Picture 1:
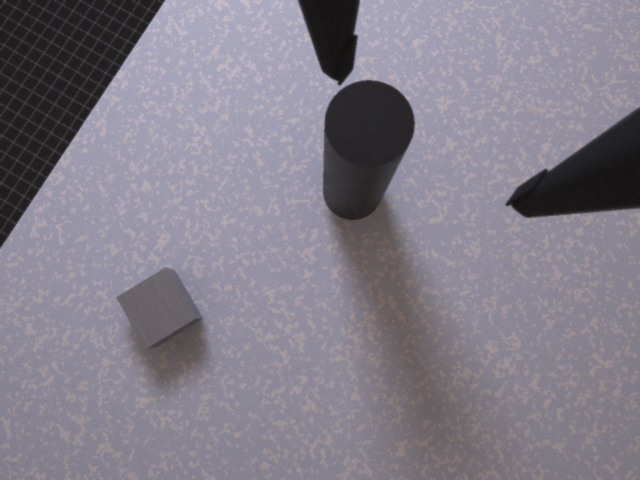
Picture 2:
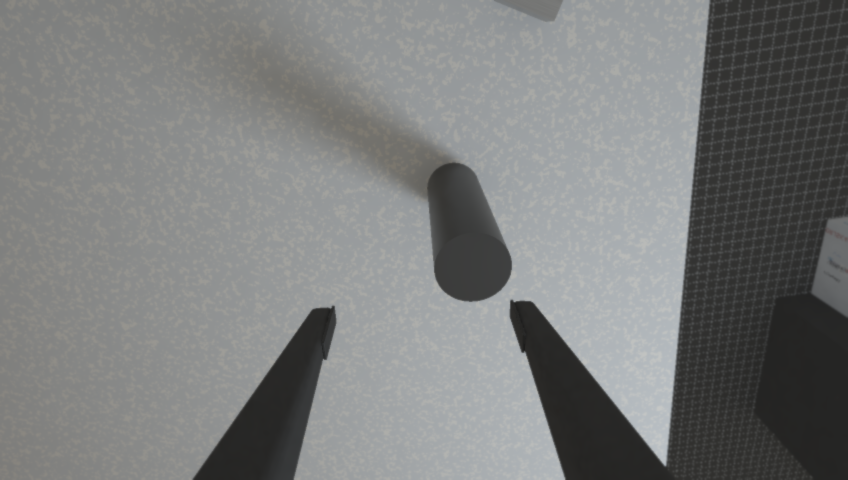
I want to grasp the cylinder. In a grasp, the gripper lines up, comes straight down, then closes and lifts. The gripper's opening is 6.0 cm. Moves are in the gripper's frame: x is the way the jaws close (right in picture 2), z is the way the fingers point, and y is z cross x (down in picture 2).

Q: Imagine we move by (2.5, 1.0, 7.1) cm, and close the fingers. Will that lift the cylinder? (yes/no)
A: yes

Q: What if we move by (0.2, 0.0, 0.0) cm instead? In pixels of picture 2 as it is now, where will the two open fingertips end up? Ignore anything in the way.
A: (342, 313) and (516, 307)

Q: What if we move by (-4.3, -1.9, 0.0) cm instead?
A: (197, 268) and (381, 262)
